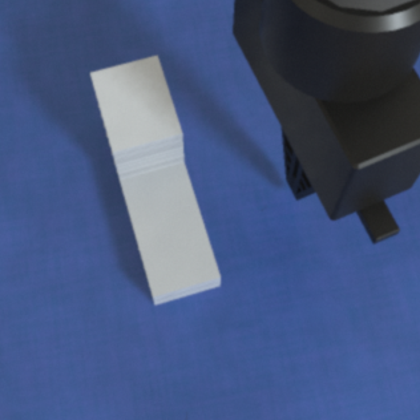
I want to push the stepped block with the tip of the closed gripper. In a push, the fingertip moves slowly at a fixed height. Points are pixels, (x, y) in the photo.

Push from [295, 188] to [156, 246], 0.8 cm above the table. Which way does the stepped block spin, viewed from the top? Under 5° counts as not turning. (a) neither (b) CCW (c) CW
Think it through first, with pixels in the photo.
In the photo, it goes mostly left.
The center of mass is at [149, 159]. Projected to the push's height, it's at [150, 168].
The push's line passes below the center of mass.
Pushing left, below the center of mass, turns it clockwise.
Answer: c
